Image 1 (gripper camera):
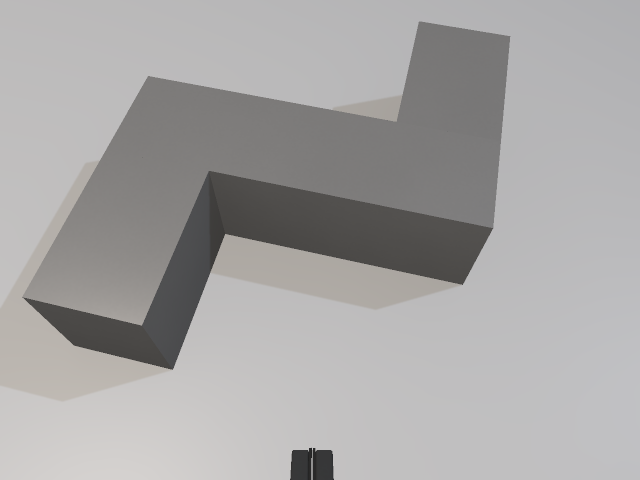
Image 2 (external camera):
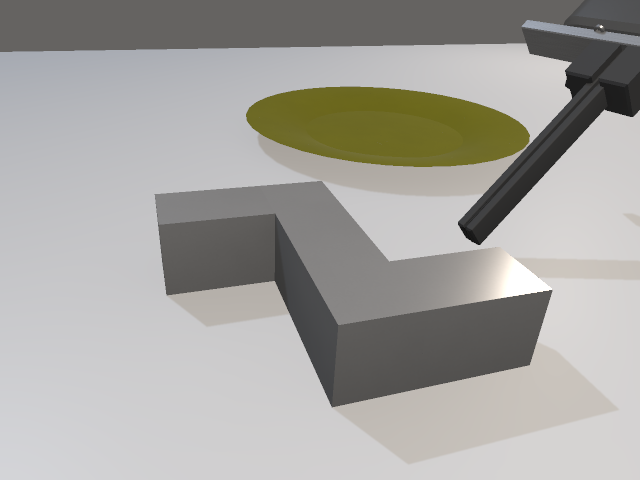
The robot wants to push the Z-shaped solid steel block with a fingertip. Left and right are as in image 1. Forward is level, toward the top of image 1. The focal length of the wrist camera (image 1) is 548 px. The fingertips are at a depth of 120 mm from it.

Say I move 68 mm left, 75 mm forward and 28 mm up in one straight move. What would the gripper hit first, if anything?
The Z-shaped solid steel block

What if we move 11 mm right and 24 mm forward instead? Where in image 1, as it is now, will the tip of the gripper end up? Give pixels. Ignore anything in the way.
[358, 364]
